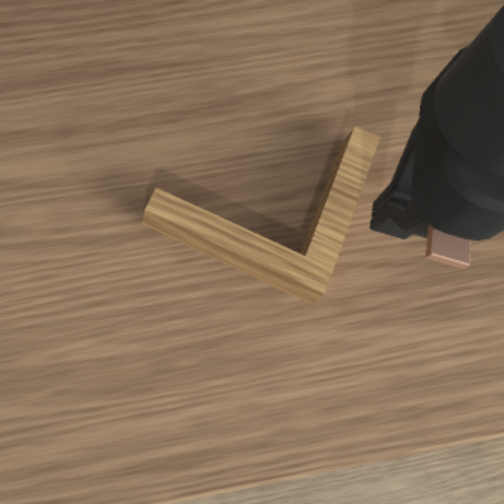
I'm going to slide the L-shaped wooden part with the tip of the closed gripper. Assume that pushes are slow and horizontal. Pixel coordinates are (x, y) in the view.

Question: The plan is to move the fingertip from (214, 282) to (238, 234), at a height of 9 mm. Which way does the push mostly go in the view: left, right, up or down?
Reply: up

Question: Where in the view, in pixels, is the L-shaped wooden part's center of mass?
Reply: (283, 224)

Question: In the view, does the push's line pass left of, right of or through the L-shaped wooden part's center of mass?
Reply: Left of it

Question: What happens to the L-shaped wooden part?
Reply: It slides, and turns clockwise by about 10° (seen from above).
